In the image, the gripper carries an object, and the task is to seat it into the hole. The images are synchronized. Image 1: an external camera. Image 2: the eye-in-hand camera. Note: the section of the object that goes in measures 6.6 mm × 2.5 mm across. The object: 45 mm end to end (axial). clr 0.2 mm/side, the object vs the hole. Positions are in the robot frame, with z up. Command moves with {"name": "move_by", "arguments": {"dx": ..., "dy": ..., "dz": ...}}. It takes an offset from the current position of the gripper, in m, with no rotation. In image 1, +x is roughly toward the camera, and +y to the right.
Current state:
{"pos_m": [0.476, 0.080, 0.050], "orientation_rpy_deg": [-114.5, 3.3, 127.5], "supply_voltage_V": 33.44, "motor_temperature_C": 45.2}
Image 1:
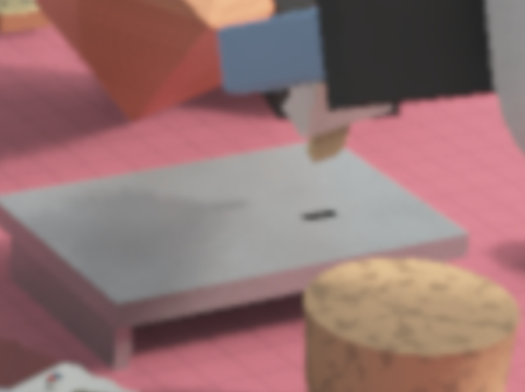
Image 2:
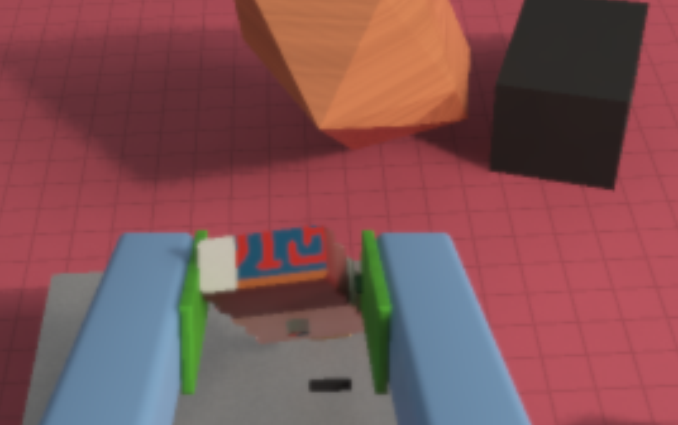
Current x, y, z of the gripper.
[0.476, 0.080, 0.050]
